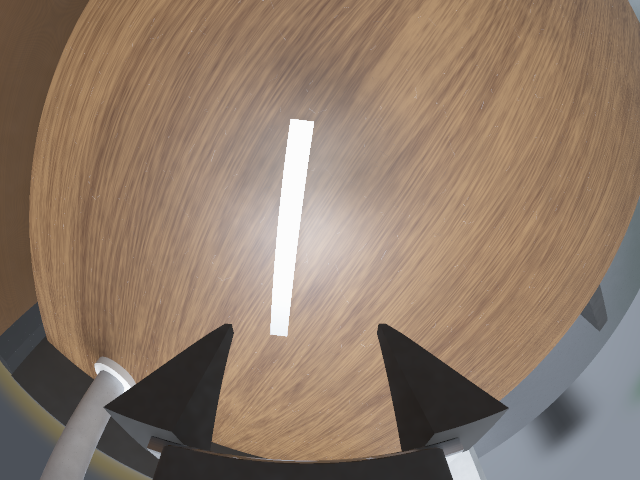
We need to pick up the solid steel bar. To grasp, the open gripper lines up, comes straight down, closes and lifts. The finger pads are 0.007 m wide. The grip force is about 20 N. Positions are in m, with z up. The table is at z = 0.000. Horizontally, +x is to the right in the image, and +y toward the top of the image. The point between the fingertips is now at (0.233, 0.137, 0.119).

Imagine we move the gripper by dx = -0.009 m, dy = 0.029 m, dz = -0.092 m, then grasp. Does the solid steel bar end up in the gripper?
No

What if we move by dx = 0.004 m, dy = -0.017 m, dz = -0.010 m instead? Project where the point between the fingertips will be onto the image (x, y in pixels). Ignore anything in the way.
(313, 339)

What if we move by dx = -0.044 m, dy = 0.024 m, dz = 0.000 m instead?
(211, 290)

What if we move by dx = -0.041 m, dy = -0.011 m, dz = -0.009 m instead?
(234, 331)

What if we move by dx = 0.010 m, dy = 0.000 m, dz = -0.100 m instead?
(318, 250)
